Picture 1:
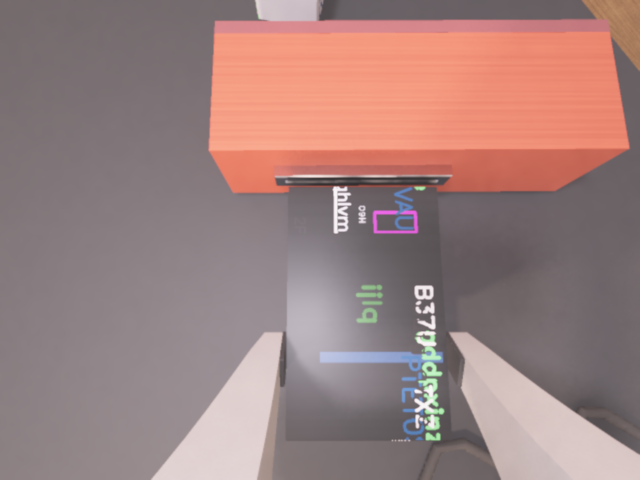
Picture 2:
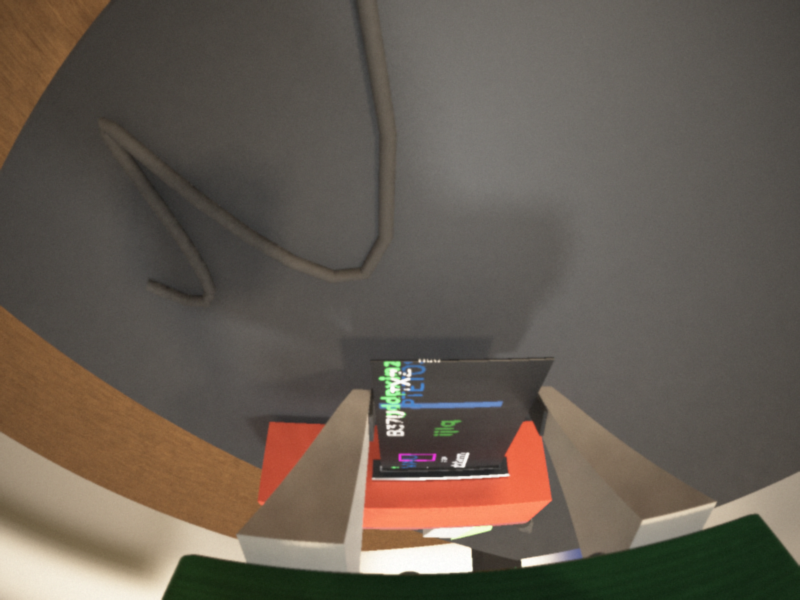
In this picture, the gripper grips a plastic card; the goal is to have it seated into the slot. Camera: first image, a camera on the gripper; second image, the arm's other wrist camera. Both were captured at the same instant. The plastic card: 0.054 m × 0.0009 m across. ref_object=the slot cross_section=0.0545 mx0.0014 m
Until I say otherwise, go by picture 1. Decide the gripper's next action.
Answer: It's lined up and straight, so slide it straight in.
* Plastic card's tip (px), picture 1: (362, 187)
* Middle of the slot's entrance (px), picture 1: (361, 181)
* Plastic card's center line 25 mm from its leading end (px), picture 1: (364, 254)
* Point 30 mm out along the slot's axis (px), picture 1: (364, 262)
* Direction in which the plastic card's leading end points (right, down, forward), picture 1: [0.00, -0.98, 0.19]
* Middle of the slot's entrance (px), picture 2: (441, 468)
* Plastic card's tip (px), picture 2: (441, 466)
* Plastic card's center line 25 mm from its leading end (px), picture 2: (446, 445)
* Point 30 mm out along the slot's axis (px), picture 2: (447, 443)
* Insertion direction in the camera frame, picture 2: [0.00, 0.67, 0.74]
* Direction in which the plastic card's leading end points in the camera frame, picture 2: [0.00, 0.68, 0.73]
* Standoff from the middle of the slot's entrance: 2.2 mm
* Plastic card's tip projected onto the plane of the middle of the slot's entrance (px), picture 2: (440, 468)
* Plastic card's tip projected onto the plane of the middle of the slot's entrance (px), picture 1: (362, 181)
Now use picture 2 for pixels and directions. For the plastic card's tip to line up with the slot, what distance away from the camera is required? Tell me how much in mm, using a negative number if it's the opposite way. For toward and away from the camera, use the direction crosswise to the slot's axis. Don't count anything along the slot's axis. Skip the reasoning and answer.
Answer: 0.0
